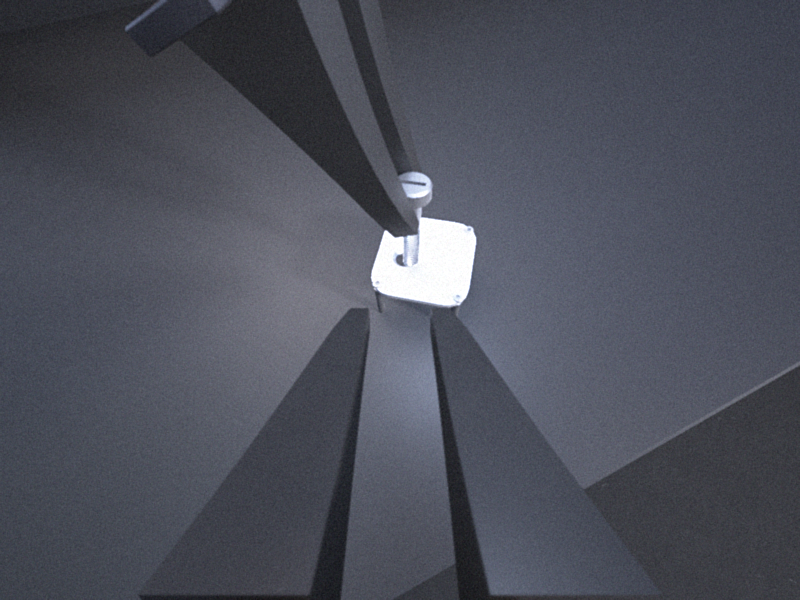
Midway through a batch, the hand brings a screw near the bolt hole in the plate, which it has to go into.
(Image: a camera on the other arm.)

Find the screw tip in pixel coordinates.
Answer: [410, 261]

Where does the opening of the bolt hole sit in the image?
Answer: [403, 257]

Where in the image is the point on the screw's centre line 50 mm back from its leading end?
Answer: [412, 194]

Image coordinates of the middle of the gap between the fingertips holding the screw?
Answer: [412, 213]

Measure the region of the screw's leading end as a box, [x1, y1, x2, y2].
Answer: [403, 255, 418, 267]

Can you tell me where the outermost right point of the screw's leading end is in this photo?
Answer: [418, 261]

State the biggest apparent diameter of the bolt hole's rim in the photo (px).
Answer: 17 px

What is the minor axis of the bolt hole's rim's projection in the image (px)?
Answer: 14 px

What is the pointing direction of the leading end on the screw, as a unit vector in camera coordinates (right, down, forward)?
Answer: [0.01, 0.57, 0.82]

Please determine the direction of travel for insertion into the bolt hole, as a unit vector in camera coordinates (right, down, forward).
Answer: [0.03, 0.48, 0.88]

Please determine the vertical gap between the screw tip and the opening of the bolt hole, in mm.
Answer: 2 mm

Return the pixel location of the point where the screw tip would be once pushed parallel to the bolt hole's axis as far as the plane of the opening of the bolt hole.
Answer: [410, 263]

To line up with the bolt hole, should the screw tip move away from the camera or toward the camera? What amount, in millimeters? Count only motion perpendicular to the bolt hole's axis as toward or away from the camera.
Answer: away, 5 mm

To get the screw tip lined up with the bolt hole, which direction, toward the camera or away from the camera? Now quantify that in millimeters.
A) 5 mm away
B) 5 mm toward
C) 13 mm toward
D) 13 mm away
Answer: A

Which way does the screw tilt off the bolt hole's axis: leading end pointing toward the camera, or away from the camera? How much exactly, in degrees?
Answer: toward, 6°

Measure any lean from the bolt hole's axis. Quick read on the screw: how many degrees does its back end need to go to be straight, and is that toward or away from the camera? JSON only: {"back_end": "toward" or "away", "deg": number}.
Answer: {"back_end": "toward", "deg": 6}

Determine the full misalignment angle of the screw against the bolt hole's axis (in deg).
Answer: 6°
